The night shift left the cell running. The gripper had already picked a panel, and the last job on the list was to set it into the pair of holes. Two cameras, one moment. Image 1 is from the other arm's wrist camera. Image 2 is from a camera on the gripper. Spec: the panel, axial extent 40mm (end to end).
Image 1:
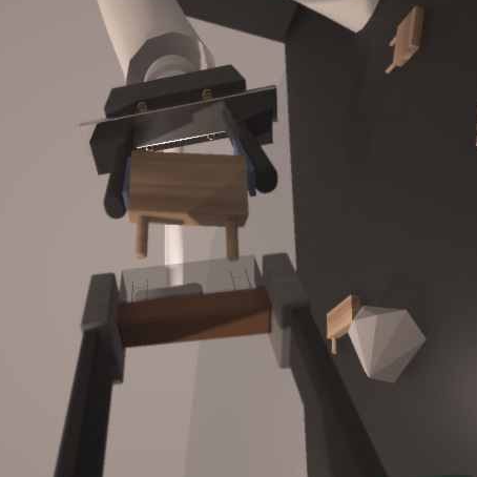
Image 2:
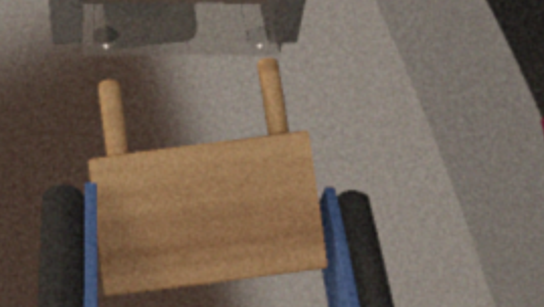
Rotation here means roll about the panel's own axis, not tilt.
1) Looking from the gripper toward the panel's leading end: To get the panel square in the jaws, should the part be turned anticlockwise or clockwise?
clockwise
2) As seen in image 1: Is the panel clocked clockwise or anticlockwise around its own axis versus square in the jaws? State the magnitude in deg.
10° clockwise
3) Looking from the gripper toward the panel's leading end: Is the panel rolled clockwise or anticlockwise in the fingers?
anticlockwise
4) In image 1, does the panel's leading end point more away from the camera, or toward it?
toward
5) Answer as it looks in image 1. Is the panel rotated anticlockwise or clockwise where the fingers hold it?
clockwise
